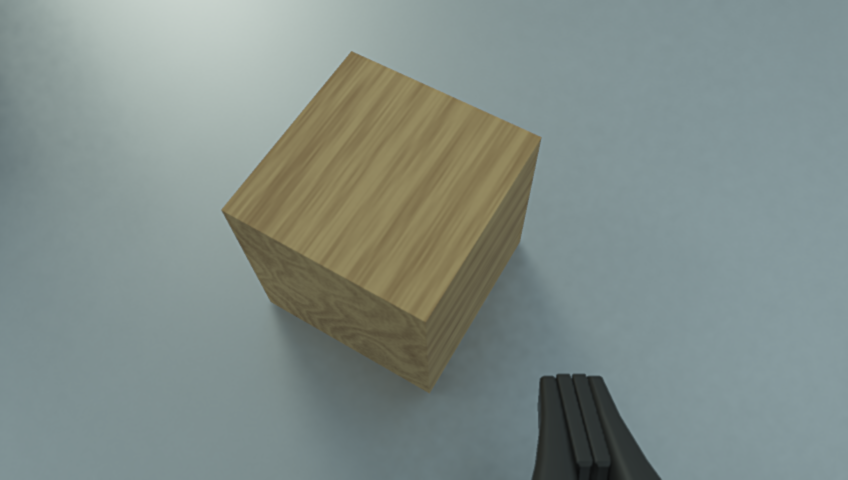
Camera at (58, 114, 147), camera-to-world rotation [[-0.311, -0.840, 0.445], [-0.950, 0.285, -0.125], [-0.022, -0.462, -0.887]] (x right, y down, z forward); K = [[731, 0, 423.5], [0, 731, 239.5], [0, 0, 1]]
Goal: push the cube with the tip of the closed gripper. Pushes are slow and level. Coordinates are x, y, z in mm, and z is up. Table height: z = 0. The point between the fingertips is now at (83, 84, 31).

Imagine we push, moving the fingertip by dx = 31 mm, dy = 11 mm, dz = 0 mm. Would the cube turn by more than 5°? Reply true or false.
false
